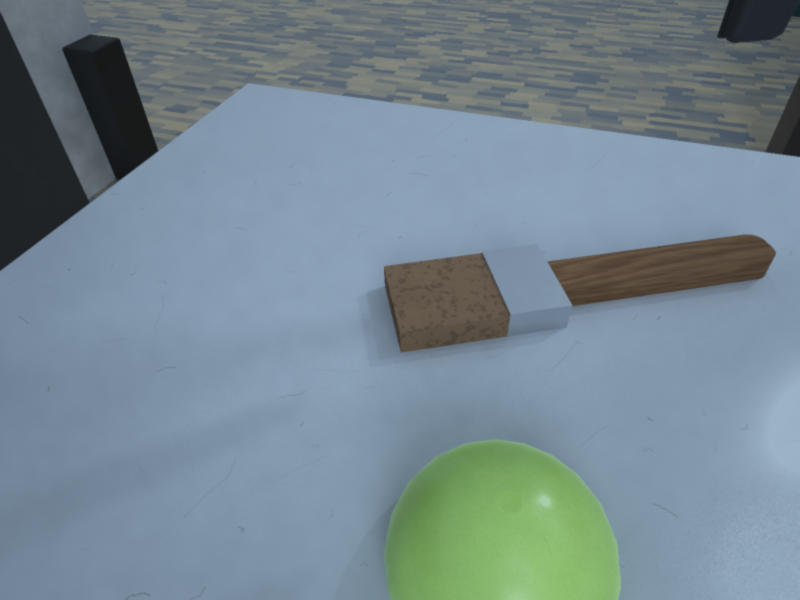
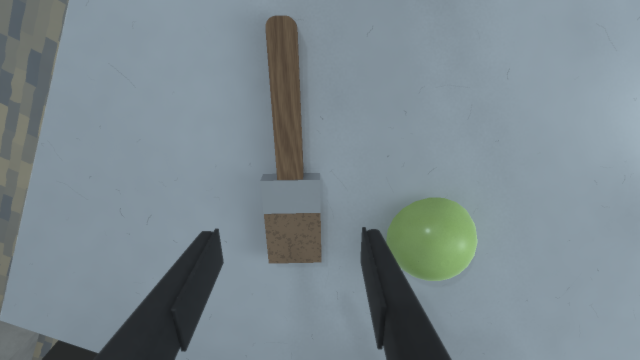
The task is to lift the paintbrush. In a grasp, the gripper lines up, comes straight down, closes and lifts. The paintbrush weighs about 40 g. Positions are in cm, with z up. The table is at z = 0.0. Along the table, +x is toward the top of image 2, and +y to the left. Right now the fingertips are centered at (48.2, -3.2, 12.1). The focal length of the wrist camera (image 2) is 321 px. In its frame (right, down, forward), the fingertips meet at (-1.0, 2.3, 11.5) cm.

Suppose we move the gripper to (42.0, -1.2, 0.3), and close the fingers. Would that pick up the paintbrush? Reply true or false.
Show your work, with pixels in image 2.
Open fingertips: (246, 225) and (311, 224)
Their height above the table: 0.3 cm
Way in: a finger hits the paintbrush at (311, 221).
Answer: false

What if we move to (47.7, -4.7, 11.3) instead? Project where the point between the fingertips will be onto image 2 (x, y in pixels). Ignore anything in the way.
(331, 244)

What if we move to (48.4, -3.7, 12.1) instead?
(303, 240)

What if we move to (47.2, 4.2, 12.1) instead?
(89, 269)

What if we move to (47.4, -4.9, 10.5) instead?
(334, 239)

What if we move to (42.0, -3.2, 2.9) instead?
(304, 243)

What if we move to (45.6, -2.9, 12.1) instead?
(284, 301)

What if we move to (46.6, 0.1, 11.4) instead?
(209, 270)
